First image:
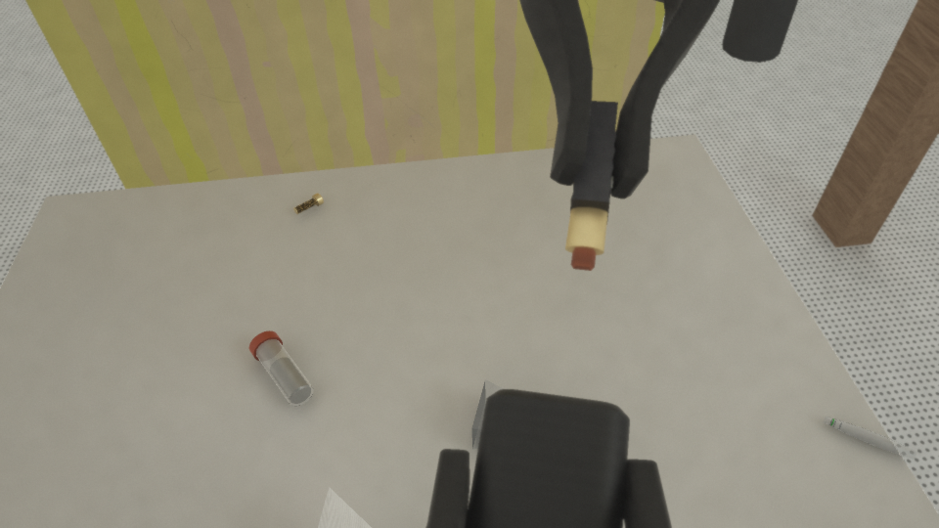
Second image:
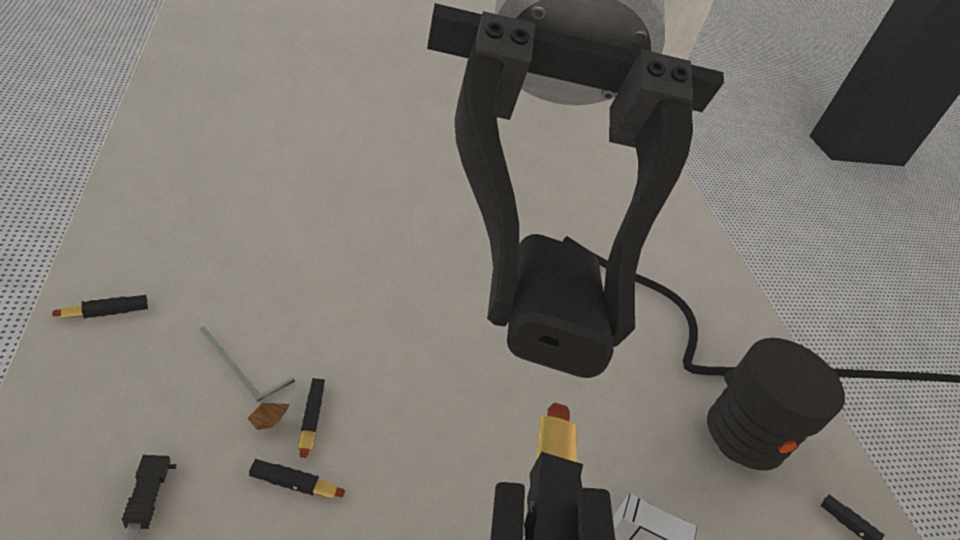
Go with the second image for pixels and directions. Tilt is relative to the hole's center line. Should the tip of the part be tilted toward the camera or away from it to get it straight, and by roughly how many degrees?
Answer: Away from the camera, 11°
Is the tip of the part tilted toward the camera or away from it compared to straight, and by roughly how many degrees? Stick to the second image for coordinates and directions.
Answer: Toward the camera, 11°
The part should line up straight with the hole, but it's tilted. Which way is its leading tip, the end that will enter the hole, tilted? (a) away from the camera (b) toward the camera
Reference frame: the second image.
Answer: b
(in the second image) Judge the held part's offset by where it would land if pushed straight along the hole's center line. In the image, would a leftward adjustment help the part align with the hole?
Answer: Yes
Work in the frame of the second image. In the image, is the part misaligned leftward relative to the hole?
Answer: No
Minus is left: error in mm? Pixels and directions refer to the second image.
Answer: 2 mm
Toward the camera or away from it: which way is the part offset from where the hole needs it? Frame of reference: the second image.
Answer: Toward
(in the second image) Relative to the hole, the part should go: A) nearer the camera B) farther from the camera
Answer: B
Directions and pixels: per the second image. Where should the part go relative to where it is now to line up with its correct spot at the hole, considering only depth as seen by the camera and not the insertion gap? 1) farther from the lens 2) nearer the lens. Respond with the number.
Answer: 1
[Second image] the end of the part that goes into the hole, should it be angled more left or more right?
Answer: left
